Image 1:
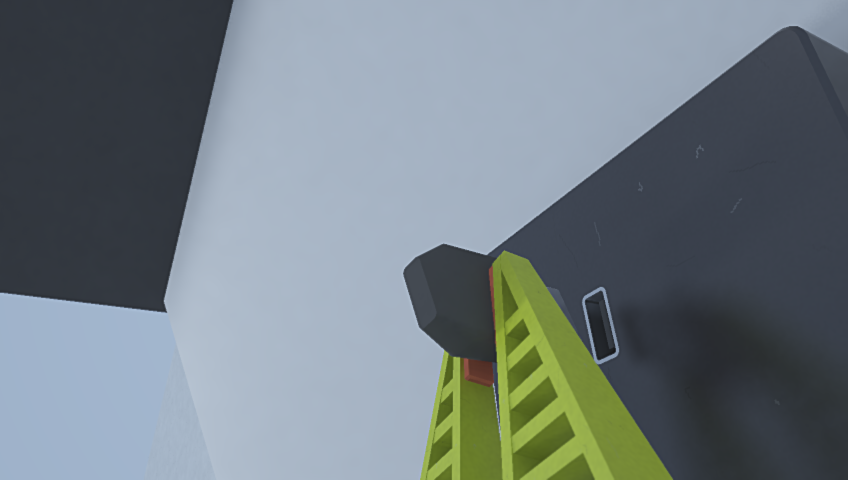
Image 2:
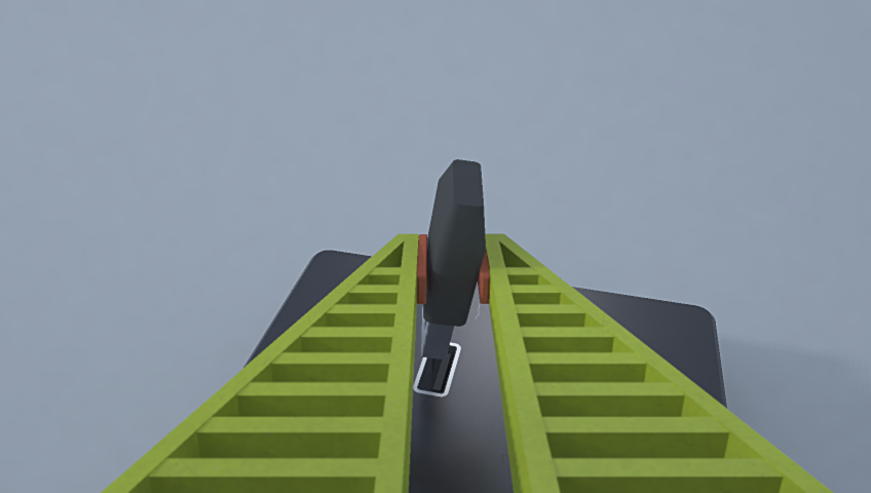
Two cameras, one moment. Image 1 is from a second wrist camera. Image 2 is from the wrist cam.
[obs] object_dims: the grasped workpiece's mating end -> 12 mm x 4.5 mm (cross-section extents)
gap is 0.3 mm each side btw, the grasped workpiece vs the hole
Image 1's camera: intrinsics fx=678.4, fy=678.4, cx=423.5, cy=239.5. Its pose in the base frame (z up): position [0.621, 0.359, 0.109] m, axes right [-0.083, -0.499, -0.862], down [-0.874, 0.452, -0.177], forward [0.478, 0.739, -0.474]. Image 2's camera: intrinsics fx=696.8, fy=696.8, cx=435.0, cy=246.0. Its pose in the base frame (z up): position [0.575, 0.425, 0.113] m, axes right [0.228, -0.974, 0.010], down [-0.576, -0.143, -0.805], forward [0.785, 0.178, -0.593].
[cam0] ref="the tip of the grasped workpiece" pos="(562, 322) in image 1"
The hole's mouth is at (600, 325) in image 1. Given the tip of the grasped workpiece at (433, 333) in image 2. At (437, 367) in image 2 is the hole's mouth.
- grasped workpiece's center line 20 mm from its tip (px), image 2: (452, 252)
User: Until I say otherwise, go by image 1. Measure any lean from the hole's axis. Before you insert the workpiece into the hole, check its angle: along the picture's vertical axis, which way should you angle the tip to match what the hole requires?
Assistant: Up
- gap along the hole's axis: 8.6 mm
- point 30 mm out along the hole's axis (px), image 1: (469, 304)
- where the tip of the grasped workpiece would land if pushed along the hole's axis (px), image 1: (597, 327)
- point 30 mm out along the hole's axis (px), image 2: (439, 238)
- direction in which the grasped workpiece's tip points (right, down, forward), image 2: [-0.15, 0.75, 0.65]
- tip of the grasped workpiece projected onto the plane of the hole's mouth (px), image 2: (433, 367)
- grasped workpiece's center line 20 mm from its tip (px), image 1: (485, 305)
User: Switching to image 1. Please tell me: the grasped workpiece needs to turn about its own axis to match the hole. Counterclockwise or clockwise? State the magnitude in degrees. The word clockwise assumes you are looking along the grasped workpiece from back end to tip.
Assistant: 13° clockwise
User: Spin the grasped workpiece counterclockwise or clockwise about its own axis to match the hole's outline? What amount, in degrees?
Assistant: 13° clockwise
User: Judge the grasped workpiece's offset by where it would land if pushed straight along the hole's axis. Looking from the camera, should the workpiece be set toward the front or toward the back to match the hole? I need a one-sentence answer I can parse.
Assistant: It should be set toward the front.
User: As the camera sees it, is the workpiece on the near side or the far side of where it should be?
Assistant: the far side
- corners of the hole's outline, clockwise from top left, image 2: (432, 342), (457, 346), (443, 394), (416, 389)
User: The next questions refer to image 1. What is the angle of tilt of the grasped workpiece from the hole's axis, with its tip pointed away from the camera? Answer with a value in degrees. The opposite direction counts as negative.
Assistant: 9
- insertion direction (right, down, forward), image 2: [-0.01, 0.81, 0.59]
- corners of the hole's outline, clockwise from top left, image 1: (584, 299), (602, 289), (617, 352), (597, 361)
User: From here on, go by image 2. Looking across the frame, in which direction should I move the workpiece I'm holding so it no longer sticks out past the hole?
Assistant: To the right.
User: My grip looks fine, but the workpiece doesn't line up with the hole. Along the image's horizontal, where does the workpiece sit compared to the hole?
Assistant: To the left of it.
